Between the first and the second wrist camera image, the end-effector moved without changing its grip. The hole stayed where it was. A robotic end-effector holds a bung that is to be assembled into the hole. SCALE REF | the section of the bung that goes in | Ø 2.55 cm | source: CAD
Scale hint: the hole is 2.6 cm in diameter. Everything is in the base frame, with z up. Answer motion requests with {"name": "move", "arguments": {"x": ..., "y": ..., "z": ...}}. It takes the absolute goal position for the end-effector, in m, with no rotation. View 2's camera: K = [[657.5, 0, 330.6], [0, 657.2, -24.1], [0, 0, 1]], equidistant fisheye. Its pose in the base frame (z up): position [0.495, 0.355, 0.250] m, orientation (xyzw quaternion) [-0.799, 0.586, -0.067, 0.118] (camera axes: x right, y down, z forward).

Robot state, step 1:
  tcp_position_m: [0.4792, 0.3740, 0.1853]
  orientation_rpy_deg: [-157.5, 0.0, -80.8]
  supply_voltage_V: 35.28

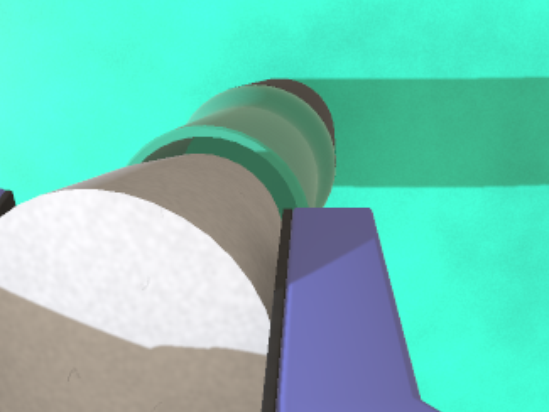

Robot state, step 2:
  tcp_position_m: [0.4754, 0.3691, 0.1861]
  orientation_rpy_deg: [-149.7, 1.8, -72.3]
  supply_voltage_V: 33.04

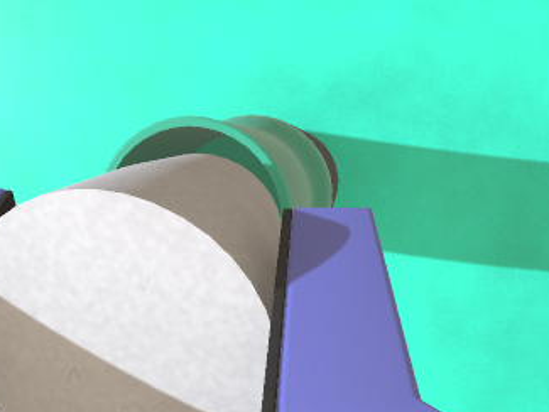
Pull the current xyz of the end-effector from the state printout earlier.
[0.4754, 0.3691, 0.1861]
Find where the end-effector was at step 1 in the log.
[0.4792, 0.3740, 0.1853]
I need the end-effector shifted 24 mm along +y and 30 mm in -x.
{"name": "move", "arguments": {"x": 0.4454, "y": 0.3931, "z": 0.1861}}
